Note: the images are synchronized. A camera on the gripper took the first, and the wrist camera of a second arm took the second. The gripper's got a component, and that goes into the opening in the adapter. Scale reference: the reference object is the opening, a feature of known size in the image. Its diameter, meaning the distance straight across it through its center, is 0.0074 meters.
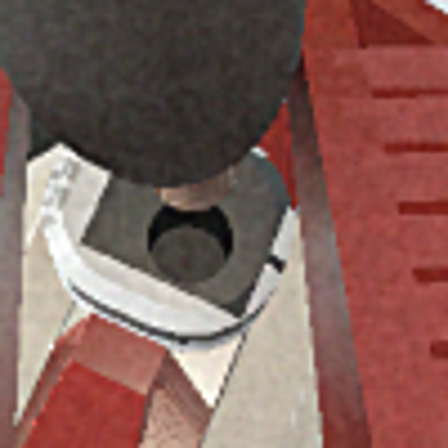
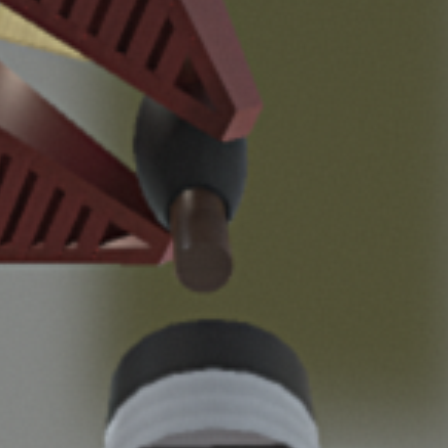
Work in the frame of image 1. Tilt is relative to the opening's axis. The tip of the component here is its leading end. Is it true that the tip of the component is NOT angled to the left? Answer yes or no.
yes
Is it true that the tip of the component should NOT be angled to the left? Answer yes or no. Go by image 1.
no
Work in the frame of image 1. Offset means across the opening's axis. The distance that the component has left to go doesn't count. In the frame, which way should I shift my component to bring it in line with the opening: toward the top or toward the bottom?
bottom
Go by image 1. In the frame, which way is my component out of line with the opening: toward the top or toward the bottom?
top
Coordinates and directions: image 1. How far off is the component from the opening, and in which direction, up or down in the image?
1.4 mm up
